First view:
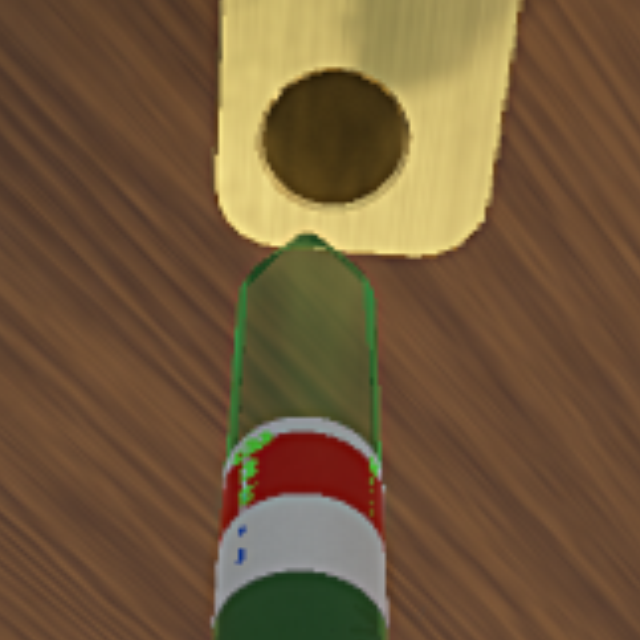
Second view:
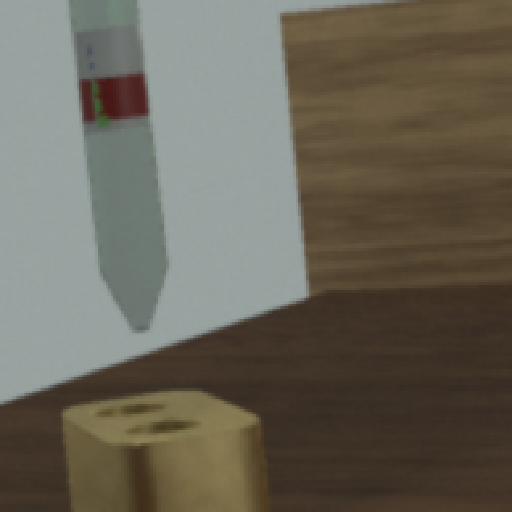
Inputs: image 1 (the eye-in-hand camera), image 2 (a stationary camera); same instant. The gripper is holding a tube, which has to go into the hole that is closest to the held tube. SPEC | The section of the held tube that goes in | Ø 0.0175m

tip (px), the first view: [307, 247]
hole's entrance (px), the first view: [333, 142]
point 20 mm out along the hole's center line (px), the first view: [335, 211]
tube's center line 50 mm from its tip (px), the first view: [303, 471]
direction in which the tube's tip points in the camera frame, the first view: [0.01, -0.69, 0.73]
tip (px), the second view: [141, 329]
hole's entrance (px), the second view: [162, 425]
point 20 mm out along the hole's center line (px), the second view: [154, 348]
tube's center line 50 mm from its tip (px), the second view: [118, 137]
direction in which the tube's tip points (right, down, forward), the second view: [0.11, 0.99, 0.02]
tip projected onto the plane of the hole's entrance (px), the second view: [151, 428]
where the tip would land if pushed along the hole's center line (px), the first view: [307, 156]
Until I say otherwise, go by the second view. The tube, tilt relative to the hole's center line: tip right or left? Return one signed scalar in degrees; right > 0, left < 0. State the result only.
0.7
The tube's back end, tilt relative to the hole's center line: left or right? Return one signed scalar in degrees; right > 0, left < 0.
-0.7
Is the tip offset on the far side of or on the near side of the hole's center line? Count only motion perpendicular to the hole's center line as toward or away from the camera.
near side
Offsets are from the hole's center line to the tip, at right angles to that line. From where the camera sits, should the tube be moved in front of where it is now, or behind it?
behind
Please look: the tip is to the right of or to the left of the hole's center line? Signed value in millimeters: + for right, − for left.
-3
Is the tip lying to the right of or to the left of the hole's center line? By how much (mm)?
left, 3 mm
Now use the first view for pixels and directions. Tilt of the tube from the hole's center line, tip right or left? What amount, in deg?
right, 0.8°
